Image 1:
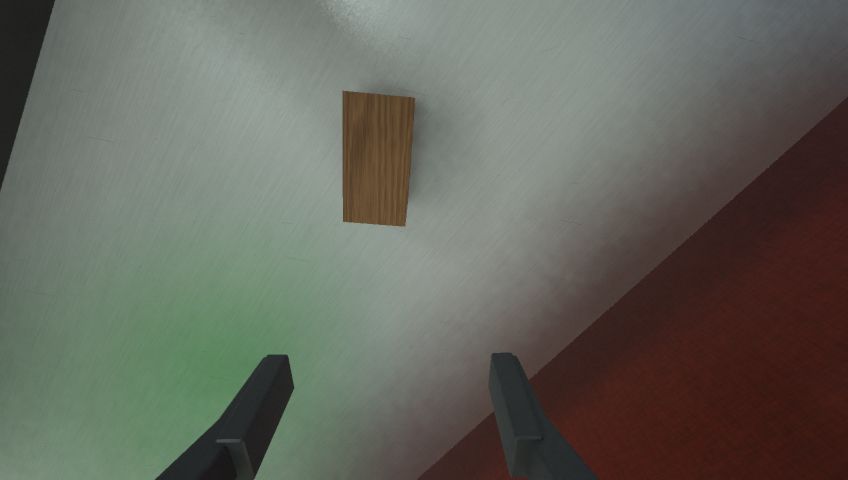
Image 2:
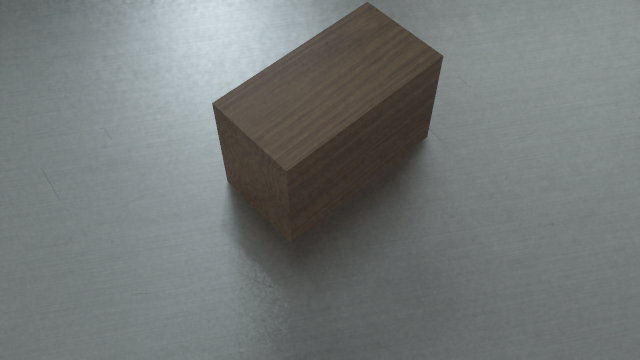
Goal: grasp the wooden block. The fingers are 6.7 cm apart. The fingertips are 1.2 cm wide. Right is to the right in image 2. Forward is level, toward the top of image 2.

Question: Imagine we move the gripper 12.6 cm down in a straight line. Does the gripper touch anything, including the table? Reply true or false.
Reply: false
